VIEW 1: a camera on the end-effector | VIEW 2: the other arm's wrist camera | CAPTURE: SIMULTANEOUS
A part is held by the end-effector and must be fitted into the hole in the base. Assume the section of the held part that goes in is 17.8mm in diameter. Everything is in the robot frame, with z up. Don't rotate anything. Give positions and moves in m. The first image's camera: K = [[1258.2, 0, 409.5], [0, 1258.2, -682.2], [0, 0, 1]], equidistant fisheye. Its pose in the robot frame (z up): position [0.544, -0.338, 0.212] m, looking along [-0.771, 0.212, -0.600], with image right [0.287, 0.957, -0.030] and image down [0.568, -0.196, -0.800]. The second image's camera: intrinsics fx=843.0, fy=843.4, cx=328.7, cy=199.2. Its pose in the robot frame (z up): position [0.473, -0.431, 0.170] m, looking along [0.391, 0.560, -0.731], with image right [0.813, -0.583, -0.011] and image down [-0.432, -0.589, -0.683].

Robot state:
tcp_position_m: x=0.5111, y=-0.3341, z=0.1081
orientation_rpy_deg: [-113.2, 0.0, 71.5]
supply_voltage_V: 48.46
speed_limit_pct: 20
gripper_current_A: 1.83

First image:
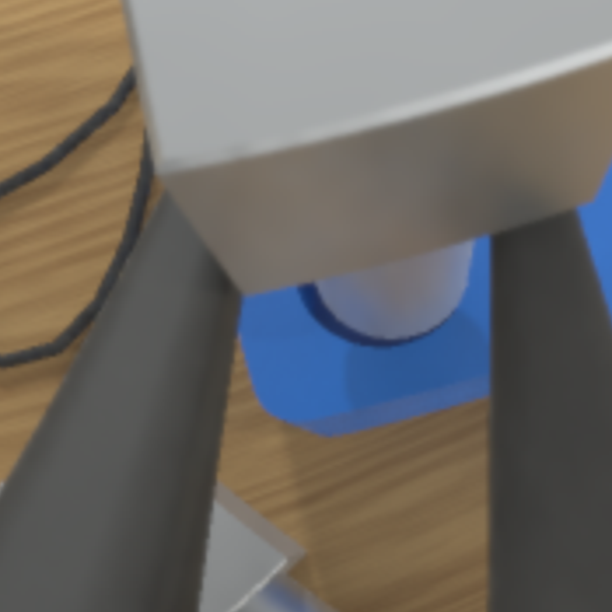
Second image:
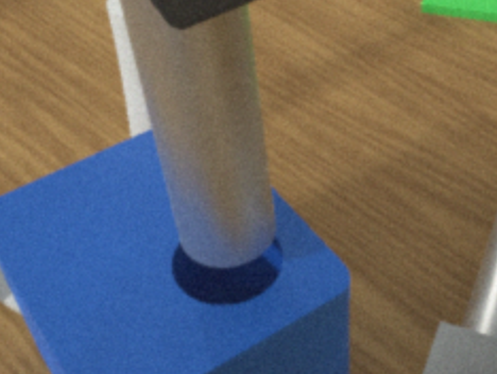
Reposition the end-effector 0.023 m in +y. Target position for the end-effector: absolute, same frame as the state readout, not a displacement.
x=0.5111, y=-0.3111, z=0.1081
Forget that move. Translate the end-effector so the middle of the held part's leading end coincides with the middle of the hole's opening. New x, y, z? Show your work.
Now at x=0.5111, y=-0.3341, z=0.1081
Move by x=-0.0016, y=-0.0012, z=-0.0044
x: 0.5111 - 0.0016 = 0.5095
y: -0.3341 - 0.0012 = -0.3353
z: 0.1081 - 0.0044 = 0.1037
=> x=0.5095, y=-0.3353, z=0.1037
